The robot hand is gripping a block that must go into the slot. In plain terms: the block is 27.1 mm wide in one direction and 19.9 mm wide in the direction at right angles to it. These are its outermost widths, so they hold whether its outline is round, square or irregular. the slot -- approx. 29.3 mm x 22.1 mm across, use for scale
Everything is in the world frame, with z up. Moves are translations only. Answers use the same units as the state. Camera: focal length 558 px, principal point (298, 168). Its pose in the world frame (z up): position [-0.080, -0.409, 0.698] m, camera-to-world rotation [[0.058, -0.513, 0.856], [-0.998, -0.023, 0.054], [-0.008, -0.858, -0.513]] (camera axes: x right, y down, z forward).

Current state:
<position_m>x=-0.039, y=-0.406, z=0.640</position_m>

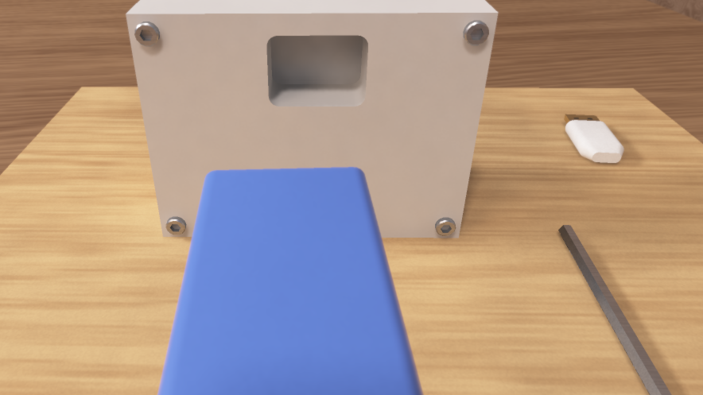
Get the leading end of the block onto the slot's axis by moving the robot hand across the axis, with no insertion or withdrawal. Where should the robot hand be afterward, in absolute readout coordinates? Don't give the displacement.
x=-0.039, y=-0.412, z=0.637

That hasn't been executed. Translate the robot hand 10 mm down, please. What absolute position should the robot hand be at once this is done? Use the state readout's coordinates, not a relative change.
x=-0.039, y=-0.406, z=0.630
